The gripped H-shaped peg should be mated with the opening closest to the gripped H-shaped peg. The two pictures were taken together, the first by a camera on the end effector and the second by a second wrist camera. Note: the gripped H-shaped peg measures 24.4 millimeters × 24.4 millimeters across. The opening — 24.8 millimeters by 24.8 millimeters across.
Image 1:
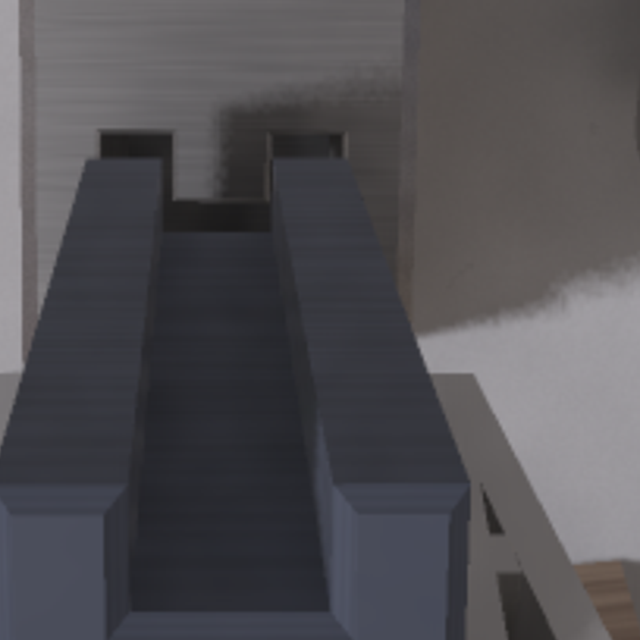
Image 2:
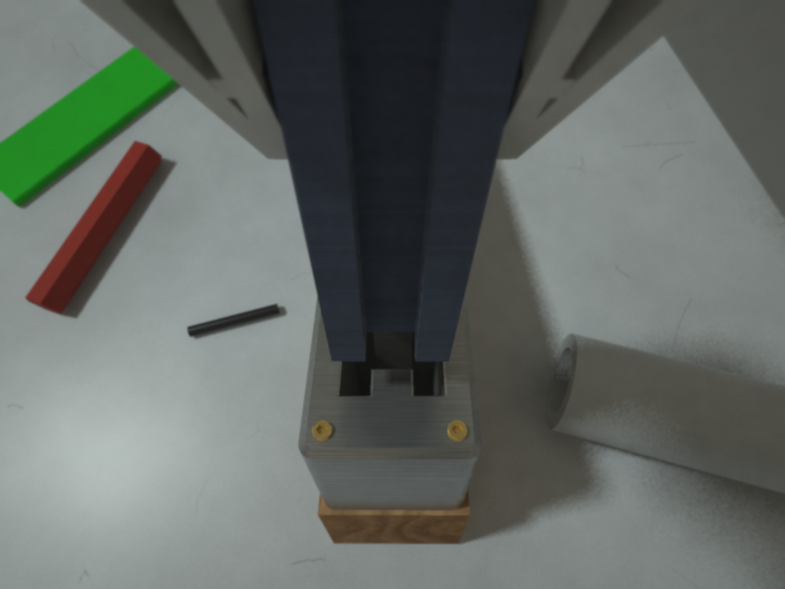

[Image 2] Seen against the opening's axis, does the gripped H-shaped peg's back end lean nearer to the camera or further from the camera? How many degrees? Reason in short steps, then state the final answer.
If it were straight, the gripped H-shaped peg would be seen about 35° from end-on
It's seen about 31° from end-on
Its back end leans 35 - 31 = 4° nearer to the camera, so its tip points further from the camera
So: Nearer, 4°
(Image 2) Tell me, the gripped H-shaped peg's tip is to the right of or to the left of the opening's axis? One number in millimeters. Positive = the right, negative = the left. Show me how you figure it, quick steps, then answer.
Tip at (390, 314), opening at (392, 349)
Gap along the axis ≈ 15.0 mm
Pushed straight in, it lands at (392, 349)
Its miss has a component of 0.3 px to the left
Scale that way ≈ 4.02 px/mm
Offset = 0.3 / 4.02 = 0.1 mm
So: -0.1
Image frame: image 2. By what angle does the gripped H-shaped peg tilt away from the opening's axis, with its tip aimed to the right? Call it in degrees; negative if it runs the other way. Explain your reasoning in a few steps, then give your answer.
Tip at (390, 314)
50 mm back along its center line: (392, 126)
If it were straight, that would be at (381, 111)
The difference has a component of 10.0 px to the right
At about 7.09 px/mm, that's 10.0 / 7.09 = 1.4 mm
Its back end leans asin(1.4 / 50) = 2° that way, so its tip points to the left
So: -2
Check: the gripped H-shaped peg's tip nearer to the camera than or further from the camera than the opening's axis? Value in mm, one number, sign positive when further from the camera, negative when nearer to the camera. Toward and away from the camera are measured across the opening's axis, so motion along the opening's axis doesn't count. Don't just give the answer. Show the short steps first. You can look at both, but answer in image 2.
Tip at (390, 314), opening at (392, 349)
Gap along the axis ≈ 15.0 mm
Pushed straight in, it lands at (392, 349)
Its miss has a component of 0.3 px nearer to the camera
Scale that way ≈ 3.46 px/mm
Offset = 0.3 / 3.46 = 0.1 mm
So: -0.1
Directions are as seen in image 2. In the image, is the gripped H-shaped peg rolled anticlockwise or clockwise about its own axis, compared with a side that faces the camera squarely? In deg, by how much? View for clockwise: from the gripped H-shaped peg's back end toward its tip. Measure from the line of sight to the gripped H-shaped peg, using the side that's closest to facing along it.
0°
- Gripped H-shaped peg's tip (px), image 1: (216, 281)
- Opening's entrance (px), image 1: (220, 254)
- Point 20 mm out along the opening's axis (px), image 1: (216, 290)
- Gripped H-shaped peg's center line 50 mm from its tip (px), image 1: (222, 458)
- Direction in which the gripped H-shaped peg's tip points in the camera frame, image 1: [-0.01, -0.26, 0.97]
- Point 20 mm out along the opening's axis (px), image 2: (390, 300)
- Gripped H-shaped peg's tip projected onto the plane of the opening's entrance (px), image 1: (220, 255)
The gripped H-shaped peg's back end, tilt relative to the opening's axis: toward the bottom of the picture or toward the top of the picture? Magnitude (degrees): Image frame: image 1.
Down, 4°
